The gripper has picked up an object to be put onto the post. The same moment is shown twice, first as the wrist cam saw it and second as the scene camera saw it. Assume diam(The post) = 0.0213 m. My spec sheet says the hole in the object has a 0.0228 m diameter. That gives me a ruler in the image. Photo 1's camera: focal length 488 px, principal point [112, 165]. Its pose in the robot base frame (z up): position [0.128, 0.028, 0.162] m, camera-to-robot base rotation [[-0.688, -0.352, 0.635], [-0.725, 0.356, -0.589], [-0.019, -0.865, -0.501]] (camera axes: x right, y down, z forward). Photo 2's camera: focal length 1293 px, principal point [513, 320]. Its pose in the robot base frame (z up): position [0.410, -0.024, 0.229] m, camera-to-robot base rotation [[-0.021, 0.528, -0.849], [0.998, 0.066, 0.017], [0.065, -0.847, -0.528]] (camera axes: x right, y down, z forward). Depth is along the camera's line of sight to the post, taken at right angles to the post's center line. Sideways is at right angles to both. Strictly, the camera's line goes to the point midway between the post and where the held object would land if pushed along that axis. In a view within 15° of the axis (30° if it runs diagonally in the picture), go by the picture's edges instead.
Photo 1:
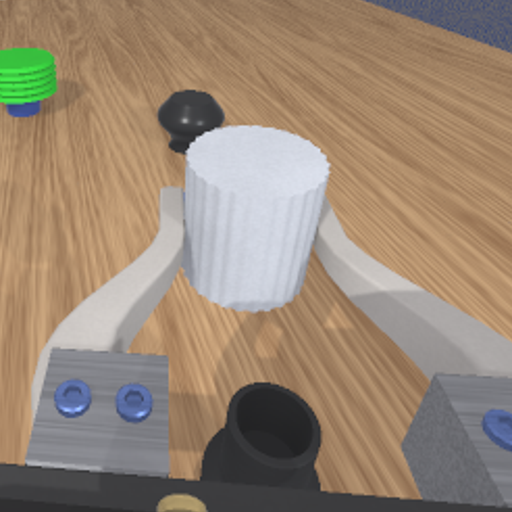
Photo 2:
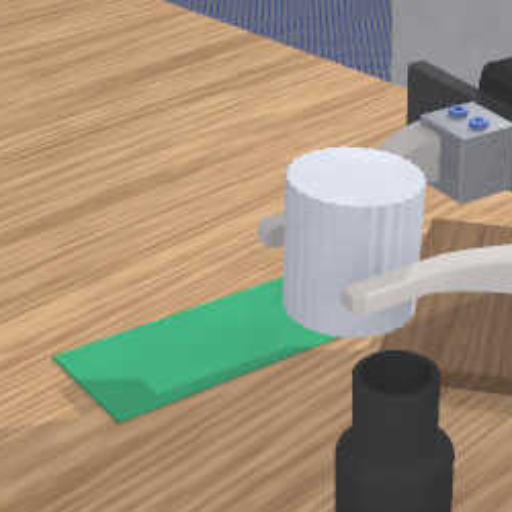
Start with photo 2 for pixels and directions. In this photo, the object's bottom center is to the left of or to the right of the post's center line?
left

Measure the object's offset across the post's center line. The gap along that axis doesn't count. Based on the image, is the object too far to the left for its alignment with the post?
Yes

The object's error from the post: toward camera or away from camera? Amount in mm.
Toward camera, 17.8 mm.

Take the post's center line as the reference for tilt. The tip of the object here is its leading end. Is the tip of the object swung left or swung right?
It's swung left.
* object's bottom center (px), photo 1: [241, 265]
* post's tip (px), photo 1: [273, 421]
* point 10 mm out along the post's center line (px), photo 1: [280, 394]
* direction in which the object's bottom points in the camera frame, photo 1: [0.04, 0.84, 0.54]
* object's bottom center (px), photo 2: [349, 302]
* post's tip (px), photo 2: [396, 373]
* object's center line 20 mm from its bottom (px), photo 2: [354, 220]
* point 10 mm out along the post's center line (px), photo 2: [397, 338]
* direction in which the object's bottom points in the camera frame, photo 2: [-0.11, 0.85, 0.51]
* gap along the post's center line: 30.5 mm
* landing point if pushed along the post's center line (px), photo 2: [350, 417]
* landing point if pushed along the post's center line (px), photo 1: [228, 351]

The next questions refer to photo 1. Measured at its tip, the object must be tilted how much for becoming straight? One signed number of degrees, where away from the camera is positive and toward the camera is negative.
-3°
